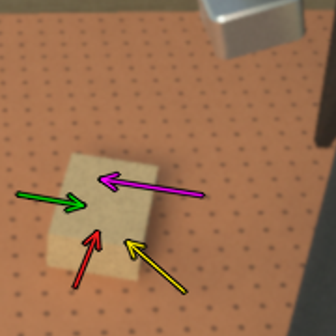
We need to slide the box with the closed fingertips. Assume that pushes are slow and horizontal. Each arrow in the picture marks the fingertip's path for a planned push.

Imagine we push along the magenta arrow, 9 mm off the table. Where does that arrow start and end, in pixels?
From [202, 195] to [101, 179]

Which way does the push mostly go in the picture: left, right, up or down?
left

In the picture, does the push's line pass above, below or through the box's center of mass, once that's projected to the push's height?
Above it

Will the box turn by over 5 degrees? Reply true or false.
true
